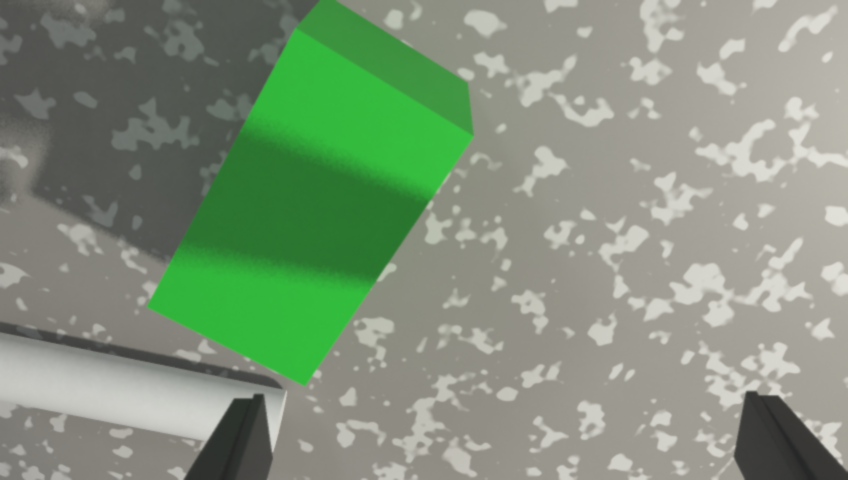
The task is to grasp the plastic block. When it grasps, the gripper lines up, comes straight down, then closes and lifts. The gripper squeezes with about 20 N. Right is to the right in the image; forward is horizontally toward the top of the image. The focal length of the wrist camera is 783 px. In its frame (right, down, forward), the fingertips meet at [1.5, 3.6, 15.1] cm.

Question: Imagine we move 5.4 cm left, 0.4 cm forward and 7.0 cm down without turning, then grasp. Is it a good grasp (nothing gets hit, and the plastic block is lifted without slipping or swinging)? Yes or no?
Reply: Yes

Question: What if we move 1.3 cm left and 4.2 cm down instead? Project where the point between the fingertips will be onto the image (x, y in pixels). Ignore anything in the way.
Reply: [433, 311]

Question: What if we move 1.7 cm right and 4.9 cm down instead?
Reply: [557, 297]

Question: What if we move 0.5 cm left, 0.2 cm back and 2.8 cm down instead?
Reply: [468, 351]

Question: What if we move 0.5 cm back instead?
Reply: [500, 444]

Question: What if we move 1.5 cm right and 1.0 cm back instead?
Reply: [576, 467]

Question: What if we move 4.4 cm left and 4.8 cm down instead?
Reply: [310, 297]

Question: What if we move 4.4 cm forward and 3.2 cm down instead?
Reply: [500, 149]
